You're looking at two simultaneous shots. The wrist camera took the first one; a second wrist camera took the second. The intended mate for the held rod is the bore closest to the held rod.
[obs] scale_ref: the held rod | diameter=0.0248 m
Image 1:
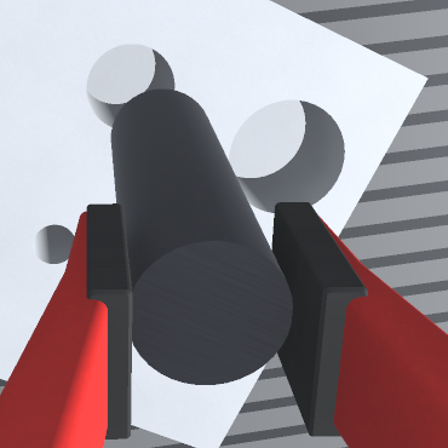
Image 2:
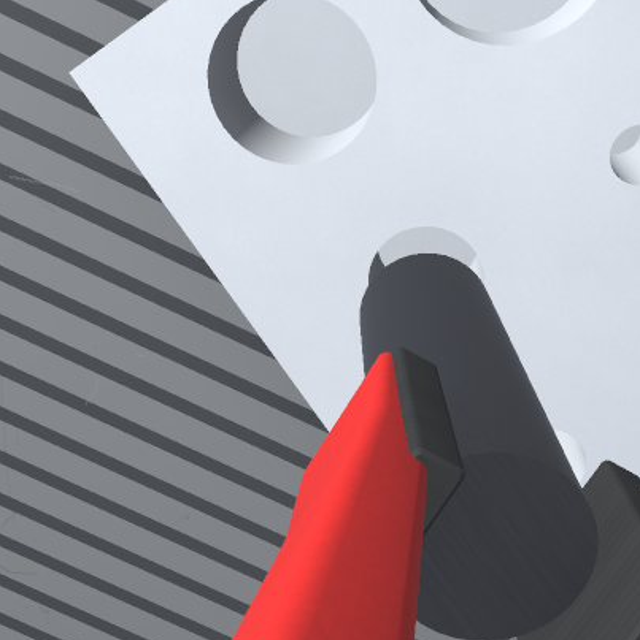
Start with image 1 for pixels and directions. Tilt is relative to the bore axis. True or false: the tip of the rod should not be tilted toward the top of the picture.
True

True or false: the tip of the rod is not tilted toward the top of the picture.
False

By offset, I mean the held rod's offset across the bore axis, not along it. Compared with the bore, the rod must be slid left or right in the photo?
Left

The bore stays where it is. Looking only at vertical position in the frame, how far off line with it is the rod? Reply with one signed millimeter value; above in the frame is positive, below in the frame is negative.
-4.5 mm

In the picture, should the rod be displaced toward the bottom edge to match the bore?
No

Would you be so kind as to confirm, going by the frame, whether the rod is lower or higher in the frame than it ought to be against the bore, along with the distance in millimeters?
Lower, 4.5 mm

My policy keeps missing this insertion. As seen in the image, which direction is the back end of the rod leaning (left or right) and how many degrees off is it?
Left, 5 degrees
